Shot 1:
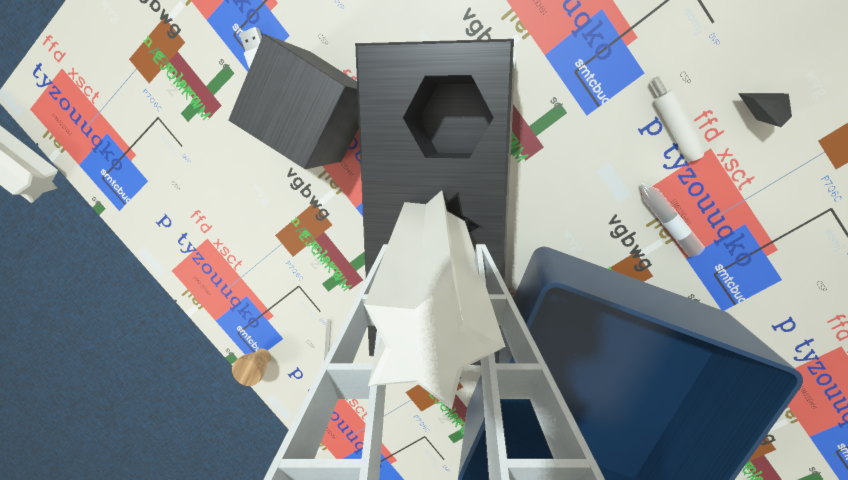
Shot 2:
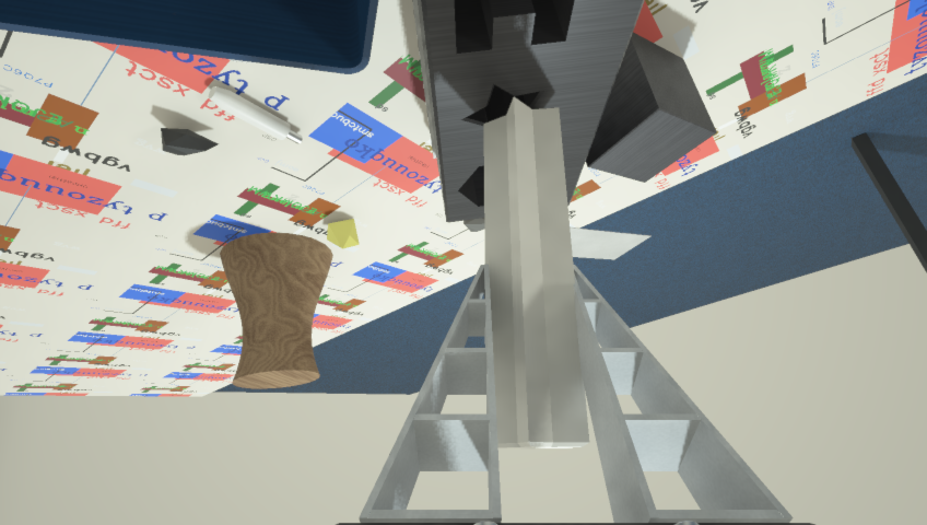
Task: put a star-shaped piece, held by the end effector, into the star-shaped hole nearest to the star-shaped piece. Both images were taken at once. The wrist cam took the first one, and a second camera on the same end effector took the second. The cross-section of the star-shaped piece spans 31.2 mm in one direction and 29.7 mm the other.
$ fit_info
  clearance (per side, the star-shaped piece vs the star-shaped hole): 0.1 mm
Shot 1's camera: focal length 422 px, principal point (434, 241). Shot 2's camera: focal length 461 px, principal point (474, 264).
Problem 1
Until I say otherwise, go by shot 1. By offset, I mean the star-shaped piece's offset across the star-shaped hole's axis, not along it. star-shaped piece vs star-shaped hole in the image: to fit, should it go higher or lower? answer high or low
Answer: low
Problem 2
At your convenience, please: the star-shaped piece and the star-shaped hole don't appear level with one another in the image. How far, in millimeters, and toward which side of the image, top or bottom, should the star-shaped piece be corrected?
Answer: Toward the bottom, 3.1 mm
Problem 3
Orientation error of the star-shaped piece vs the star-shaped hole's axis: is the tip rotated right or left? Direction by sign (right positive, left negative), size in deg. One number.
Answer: -9.0
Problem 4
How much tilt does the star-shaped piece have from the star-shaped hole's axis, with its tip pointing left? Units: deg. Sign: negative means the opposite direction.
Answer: 9.0
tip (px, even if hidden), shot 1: (431, 220)
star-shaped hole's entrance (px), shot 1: (446, 226)
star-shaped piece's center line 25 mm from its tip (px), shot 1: (431, 233)
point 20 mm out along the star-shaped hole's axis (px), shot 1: (440, 236)
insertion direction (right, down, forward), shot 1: [0.16, -0.26, 0.95]
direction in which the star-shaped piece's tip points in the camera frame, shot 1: [0.00, -0.26, 0.97]
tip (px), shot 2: (522, 121)
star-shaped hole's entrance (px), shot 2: (505, 114)
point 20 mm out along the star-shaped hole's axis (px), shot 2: (514, 153)
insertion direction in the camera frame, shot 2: [-0.16, -0.91, 0.39]
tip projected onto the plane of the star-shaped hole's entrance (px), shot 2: (521, 117)
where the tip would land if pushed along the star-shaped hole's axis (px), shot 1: (432, 219)
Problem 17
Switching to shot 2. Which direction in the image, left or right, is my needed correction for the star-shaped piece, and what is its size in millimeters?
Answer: Left, 6.2 mm
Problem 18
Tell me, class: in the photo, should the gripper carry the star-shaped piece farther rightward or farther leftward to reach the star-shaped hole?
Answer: It should carry it farther leftward.
